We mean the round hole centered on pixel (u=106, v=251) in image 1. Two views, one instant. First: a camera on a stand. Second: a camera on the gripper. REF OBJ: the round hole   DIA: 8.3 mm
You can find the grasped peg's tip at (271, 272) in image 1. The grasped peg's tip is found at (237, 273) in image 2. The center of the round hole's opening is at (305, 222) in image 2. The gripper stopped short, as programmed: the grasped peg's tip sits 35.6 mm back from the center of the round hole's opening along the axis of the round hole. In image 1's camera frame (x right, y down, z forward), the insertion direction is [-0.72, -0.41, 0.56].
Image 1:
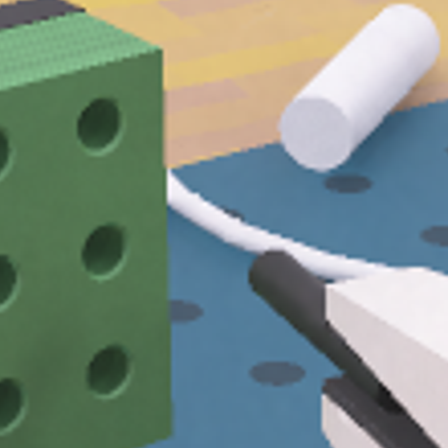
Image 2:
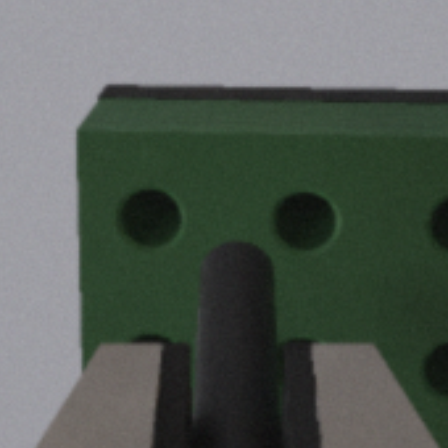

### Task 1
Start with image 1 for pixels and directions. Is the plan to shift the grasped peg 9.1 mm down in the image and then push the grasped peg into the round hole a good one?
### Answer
Not yet. Tilt the grasped peg's tail end 9° up in the image and 8° away from the camera, pivoting on its leading end. Then make that move, and push it straight in.
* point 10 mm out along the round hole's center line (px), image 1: (144, 271)
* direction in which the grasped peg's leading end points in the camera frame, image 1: [-0.56, -0.51, 0.65]
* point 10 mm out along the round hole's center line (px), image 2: (305, 246)
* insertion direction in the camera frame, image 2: [0.05, -0.23, 0.97]
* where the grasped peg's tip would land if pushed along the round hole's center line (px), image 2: (250, 185)
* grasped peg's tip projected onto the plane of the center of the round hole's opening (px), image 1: (130, 200)
